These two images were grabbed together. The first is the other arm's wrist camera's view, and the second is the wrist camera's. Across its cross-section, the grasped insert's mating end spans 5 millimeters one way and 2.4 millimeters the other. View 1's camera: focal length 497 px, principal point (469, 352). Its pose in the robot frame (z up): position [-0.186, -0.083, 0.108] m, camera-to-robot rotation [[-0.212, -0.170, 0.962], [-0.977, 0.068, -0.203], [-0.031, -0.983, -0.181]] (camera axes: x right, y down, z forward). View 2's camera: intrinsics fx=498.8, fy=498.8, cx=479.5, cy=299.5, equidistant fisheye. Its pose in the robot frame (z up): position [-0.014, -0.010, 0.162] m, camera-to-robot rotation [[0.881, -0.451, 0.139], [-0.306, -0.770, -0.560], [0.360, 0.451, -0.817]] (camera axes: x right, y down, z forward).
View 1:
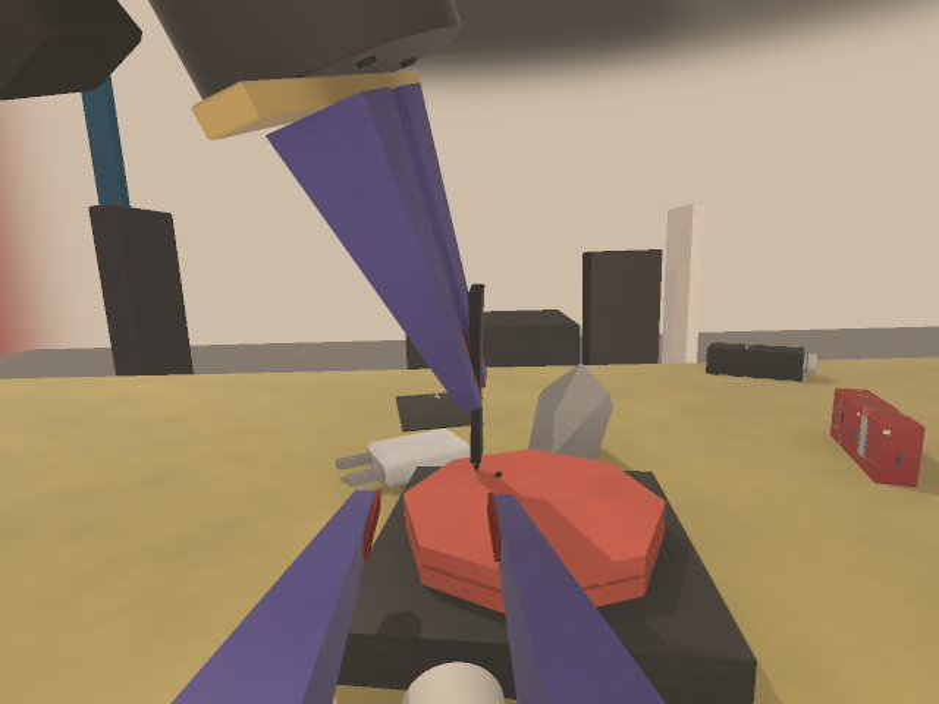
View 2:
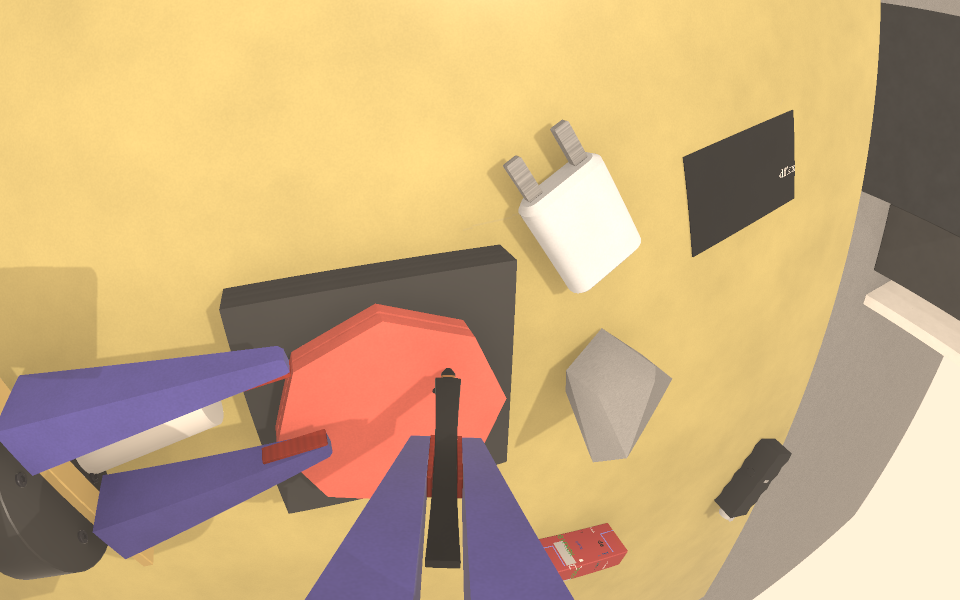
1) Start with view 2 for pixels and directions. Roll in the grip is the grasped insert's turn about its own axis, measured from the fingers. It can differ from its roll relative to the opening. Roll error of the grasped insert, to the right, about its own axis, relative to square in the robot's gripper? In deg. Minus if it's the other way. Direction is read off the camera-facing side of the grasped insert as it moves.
0

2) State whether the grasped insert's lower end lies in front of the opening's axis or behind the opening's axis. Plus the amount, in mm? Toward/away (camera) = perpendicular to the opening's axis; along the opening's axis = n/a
in front, 6.9 mm

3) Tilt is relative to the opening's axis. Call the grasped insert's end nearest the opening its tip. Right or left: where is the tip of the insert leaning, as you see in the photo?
right

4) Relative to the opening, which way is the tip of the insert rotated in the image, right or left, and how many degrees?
Right, 20 degrees

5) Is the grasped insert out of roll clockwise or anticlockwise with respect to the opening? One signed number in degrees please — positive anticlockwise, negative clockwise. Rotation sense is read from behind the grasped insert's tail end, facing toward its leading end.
-3

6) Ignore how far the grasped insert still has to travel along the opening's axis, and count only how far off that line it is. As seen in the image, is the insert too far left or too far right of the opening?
Too far right
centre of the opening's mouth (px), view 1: (498, 474)
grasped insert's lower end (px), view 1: (476, 469)
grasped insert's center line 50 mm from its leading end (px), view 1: (476, 357)
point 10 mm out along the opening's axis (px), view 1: (497, 449)
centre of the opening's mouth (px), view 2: (439, 389)
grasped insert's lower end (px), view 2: (448, 369)
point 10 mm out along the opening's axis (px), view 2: (447, 406)
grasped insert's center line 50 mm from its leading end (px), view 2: (444, 485)
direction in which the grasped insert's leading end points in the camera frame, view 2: [-0.03, -0.54, 0.84]
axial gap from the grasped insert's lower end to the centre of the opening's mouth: 0.5 mm
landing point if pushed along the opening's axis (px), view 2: (448, 368)
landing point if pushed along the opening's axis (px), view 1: (476, 470)

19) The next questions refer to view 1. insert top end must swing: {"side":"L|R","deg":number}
{"side":"L","deg":2}
